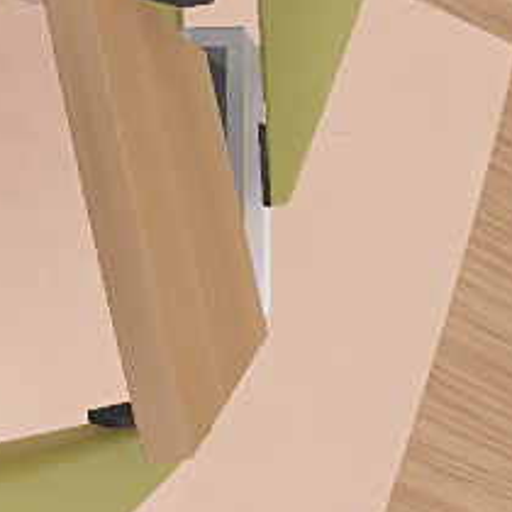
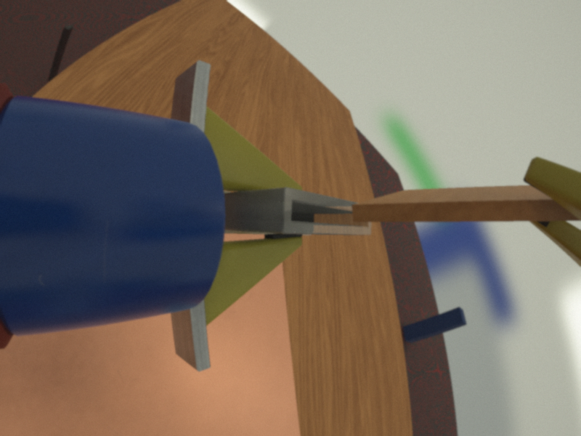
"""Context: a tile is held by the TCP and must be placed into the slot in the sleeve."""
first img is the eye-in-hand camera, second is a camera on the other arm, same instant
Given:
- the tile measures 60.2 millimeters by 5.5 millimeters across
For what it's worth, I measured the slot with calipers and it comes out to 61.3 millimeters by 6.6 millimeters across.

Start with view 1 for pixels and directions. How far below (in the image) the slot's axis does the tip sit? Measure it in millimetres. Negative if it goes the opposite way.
4

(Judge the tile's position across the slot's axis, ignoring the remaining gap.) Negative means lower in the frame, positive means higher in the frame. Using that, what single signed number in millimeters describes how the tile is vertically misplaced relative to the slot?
-4 mm

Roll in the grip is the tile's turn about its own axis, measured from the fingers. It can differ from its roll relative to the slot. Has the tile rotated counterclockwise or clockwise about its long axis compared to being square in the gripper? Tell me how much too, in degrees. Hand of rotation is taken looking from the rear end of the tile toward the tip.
counterclockwise, 13 degrees

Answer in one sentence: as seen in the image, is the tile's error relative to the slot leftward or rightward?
Its error is rightward.

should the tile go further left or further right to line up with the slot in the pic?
further left

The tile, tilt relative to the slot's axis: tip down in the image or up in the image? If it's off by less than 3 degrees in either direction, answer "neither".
neither

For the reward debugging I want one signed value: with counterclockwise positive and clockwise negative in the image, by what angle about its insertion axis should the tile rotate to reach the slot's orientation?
-13°

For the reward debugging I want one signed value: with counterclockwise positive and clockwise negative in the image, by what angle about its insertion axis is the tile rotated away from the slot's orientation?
13°
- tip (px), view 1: (224, 196)
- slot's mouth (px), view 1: (211, 178)
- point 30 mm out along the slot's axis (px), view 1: (186, 175)
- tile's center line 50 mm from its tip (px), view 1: (180, 199)
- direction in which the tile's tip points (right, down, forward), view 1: [0.15, -0.03, 0.99]
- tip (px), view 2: (384, 202)
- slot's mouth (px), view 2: (338, 216)
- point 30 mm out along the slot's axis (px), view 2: (405, 216)
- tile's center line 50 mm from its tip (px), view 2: (509, 198)
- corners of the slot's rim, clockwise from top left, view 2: (293, 201), (368, 213), (368, 226), (292, 220)
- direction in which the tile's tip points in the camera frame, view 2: [-0.78, 0.01, 0.62]
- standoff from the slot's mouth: 20 mm
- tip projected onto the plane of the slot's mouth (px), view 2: (343, 203)
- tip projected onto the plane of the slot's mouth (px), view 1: (237, 196)

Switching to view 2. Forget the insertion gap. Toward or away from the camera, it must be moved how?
Toward the camera

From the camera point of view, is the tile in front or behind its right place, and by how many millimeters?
Behind, 5 mm
